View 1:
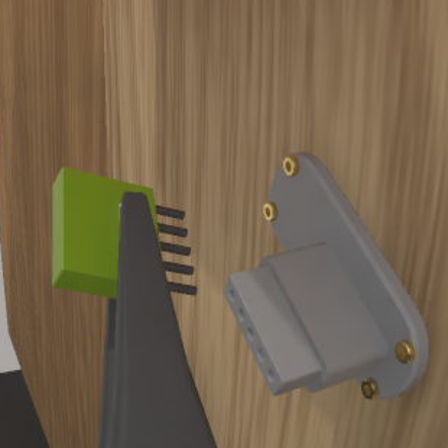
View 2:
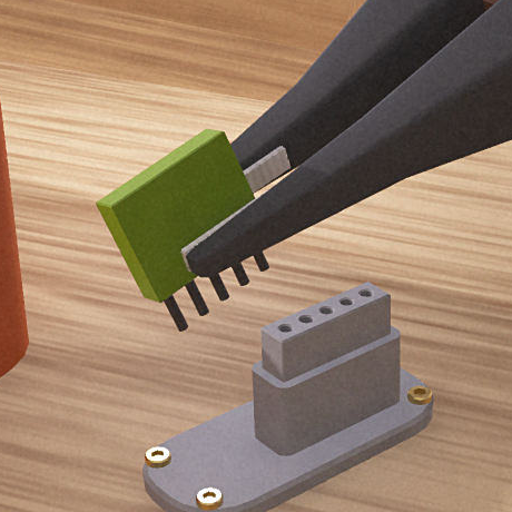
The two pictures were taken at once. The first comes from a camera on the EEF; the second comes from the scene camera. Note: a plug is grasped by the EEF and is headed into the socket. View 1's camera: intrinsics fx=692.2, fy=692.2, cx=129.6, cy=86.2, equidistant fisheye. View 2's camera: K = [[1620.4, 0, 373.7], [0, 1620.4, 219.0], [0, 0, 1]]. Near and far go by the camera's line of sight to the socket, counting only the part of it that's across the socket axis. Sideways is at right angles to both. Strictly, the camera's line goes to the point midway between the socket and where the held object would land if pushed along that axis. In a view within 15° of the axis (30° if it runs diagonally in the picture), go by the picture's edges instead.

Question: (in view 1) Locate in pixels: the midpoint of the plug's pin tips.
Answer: (188, 251)
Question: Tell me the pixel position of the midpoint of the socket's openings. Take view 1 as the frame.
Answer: (250, 334)
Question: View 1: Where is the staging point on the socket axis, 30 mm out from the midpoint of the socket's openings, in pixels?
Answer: (114, 369)
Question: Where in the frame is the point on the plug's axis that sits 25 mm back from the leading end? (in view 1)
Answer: (77, 228)
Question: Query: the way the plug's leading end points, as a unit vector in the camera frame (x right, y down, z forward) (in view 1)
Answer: [0.92, 0.27, 0.30]
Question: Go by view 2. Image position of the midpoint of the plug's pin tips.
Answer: (224, 298)
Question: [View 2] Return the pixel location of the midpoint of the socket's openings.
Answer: (326, 310)
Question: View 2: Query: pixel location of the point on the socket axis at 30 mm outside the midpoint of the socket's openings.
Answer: (324, 172)
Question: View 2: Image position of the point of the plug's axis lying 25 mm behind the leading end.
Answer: (170, 186)
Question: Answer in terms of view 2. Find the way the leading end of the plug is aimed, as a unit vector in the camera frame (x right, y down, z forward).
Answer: [0.36, 0.84, 0.41]
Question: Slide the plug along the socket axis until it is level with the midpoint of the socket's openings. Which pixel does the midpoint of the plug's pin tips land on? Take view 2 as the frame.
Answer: (226, 332)
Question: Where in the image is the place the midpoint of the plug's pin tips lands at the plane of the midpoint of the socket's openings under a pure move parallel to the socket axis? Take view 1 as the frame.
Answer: (221, 244)
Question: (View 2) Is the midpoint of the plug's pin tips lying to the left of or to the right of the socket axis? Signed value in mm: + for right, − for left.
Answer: -19.5
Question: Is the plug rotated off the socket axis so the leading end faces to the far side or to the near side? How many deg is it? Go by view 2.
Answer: Near side, 3°
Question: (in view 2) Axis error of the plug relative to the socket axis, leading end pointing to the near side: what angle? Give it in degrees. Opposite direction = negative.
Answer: +3
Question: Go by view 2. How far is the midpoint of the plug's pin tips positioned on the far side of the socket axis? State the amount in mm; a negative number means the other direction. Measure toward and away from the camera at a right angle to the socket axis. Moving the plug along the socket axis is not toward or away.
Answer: -7.1
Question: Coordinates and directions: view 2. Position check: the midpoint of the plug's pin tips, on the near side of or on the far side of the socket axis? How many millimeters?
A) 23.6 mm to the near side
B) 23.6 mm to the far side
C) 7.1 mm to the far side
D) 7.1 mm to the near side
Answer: D
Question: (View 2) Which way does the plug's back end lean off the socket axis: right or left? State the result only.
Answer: Left
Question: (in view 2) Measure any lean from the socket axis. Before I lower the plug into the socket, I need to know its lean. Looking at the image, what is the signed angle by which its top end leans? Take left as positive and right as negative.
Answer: 21°
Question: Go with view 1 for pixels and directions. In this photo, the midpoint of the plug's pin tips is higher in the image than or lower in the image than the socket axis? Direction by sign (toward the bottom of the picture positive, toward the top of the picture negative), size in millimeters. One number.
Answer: -20.3
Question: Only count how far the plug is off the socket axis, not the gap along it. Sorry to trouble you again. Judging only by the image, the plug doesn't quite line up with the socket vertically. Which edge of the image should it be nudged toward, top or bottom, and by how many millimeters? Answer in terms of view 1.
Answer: Bottom, 20.3 mm
